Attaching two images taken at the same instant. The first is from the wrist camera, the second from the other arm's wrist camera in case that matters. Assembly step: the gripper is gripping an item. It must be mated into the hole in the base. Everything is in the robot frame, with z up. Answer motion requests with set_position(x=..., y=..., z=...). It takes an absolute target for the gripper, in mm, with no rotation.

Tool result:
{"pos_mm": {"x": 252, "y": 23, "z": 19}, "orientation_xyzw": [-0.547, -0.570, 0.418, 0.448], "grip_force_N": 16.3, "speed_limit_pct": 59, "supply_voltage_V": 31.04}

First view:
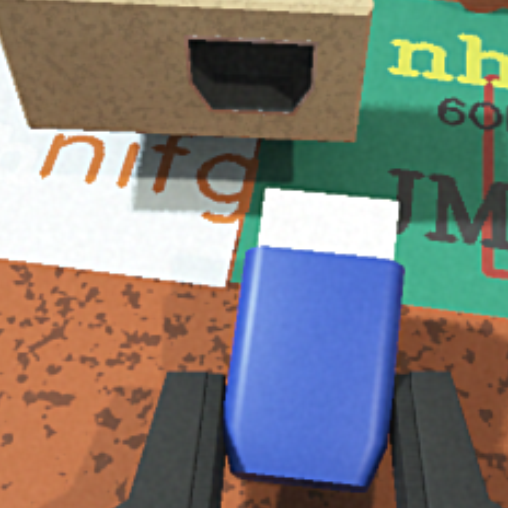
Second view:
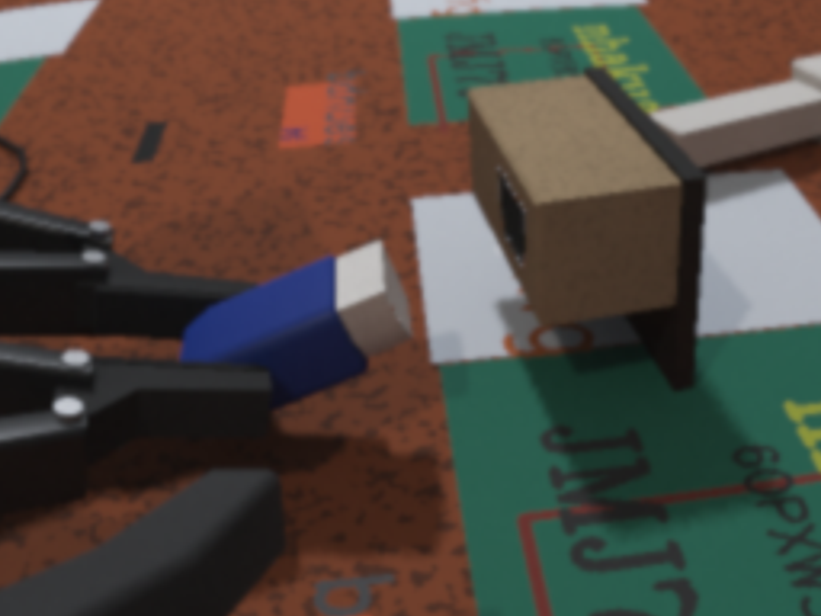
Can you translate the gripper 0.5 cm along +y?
set_position(x=252, y=28, z=19)
